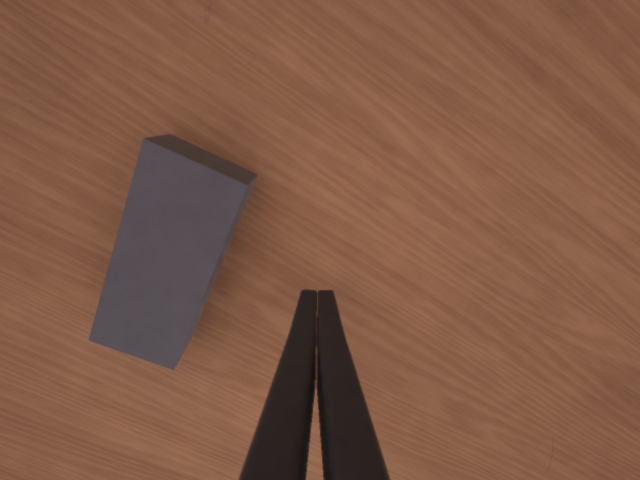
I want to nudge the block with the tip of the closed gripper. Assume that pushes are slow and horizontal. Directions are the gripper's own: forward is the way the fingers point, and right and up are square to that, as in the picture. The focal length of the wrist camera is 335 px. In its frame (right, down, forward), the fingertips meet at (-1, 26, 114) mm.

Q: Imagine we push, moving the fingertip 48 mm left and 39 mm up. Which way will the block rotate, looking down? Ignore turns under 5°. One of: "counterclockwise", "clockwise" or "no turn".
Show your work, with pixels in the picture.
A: The push goes from (316, 316) to (156, 202).
In the picture, it goes mostly left.
The center of mass is at (172, 258). Projected to the push's height, it's at (166, 264).
The push's line passes above the center of mass.
Pushing left, above the center of mass, turns it counterclockwise.
Answer: counterclockwise

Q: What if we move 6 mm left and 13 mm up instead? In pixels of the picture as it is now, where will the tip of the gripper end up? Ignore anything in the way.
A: (299, 283)

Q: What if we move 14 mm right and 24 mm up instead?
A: (362, 252)

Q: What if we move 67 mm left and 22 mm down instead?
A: (131, 364)
